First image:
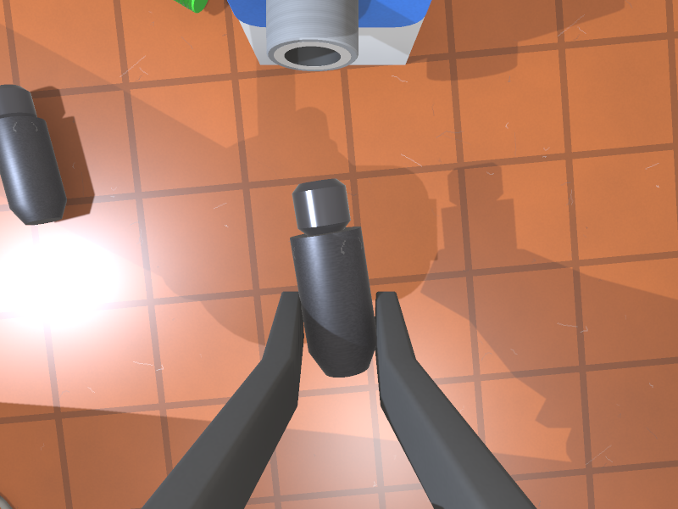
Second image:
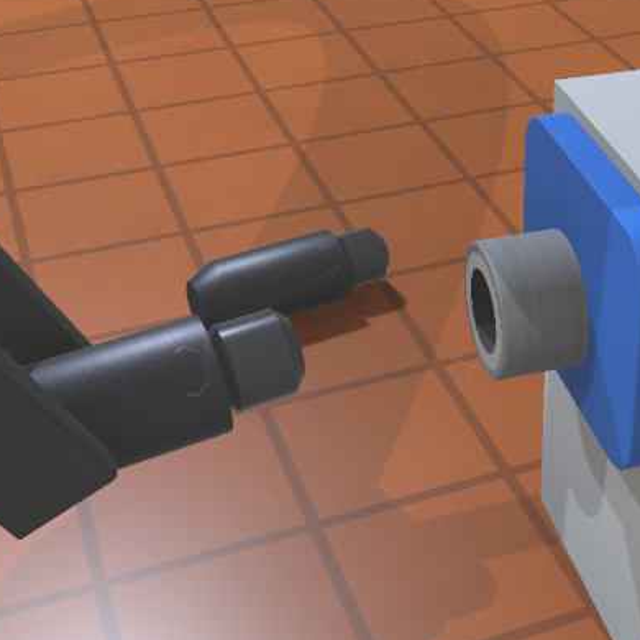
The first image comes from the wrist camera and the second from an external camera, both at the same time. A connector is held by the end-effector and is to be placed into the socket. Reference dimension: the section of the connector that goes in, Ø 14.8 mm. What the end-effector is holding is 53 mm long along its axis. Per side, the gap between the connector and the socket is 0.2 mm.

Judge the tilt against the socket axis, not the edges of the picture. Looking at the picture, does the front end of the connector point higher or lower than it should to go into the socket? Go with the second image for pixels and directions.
higher
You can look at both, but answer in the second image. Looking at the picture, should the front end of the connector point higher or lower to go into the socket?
lower
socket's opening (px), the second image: (483, 311)
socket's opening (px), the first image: (312, 56)
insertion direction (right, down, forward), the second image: [0.95, -0.15, 0.28]
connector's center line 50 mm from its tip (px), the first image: (344, 357)
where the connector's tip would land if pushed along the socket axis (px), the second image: (485, 314)
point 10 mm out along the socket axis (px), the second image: (427, 320)
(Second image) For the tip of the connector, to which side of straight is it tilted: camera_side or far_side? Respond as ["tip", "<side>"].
["tip", "far_side"]
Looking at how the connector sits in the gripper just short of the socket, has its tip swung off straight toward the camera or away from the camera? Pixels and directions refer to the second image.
Its tip has swung 5° away from the camera.
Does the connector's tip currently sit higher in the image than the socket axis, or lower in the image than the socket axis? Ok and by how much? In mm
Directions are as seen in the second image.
lower, 0.6 mm
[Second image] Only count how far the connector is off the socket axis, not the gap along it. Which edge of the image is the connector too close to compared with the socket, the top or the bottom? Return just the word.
bottom
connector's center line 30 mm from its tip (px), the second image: (114, 404)
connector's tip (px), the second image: (294, 347)
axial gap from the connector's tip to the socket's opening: 33.3 mm
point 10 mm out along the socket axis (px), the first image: (312, 94)
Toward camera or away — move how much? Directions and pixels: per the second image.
1.0 mm away from the camera.
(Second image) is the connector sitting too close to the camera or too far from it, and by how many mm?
too close to the camera, 1.0 mm
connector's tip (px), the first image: (317, 181)
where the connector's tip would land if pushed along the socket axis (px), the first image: (317, 56)
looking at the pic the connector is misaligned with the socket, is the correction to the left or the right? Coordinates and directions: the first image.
to the left
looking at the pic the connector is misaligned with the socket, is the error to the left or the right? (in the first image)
to the right
